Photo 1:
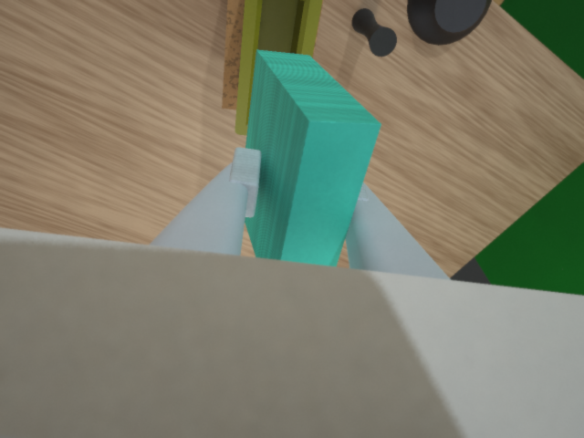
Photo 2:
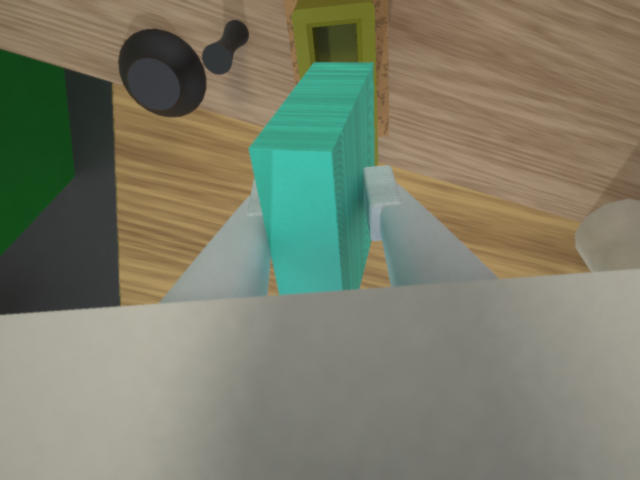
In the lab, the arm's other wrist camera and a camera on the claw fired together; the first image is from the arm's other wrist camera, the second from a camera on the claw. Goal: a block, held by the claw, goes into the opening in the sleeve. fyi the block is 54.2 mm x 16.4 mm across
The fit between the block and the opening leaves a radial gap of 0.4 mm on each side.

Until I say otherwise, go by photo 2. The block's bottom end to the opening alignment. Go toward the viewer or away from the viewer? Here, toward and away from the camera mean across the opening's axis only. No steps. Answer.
away

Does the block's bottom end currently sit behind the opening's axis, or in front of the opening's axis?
in front

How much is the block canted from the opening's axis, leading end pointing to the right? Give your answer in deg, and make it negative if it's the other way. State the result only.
12

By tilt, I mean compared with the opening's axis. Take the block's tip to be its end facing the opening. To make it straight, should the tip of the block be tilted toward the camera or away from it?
The tip should be tilted 2° away from the camera.

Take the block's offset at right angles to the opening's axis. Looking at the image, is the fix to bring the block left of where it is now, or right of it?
The fix is to bring it left.

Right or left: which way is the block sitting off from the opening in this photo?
right
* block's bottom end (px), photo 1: (270, 136)
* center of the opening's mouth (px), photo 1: (275, 67)
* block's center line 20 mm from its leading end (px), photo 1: (286, 167)
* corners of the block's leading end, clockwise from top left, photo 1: (256, 49), (309, 55), (281, 203), (238, 204)
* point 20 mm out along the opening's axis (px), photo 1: (277, 82)
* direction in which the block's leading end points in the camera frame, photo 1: [-0.28, -0.60, 0.75]
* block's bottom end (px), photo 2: (348, 153)
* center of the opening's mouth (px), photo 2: (339, 97)
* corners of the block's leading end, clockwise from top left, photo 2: (313, 62), (373, 62), (375, 225), (328, 221)
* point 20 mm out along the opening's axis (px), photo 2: (338, 116)
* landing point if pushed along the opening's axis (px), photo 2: (346, 85)
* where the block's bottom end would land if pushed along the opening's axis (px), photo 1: (266, 76)
